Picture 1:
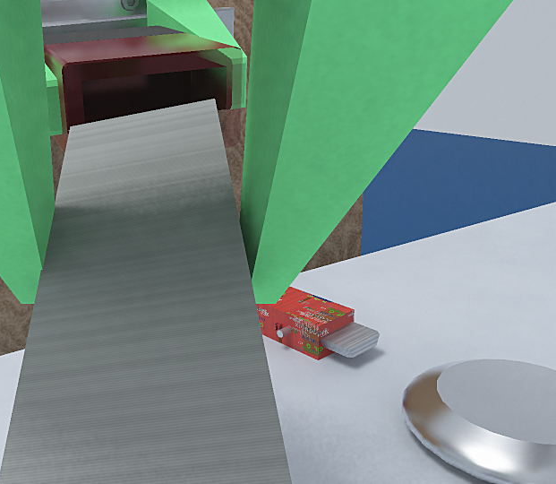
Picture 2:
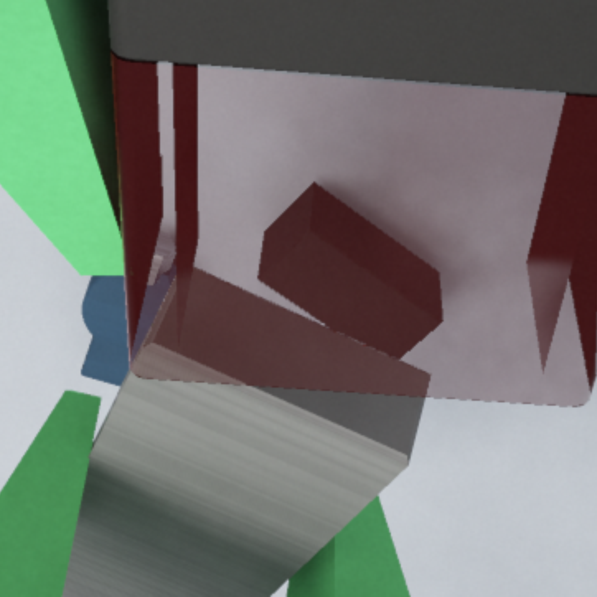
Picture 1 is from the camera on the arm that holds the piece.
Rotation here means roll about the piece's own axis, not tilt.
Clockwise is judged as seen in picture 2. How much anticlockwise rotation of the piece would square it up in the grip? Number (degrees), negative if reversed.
11
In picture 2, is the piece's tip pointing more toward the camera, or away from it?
Toward
